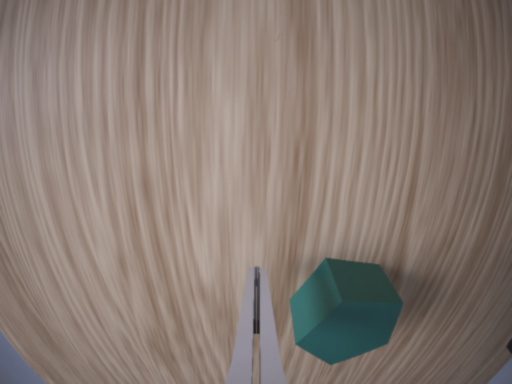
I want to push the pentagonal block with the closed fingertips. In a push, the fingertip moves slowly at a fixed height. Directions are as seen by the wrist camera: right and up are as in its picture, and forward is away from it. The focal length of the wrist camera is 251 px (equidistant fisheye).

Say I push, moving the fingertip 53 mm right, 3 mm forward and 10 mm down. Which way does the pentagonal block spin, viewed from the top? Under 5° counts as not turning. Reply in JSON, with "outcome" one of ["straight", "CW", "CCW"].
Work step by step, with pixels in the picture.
The push goes from (257, 273) to (360, 285).
In the picture, it goes mostly right.
The center of mass is at (345, 312).
The push's line passes above the center of mass.
Pushing right, above the center of mass, turns it clockwise.
Answer: {"outcome": "CW"}
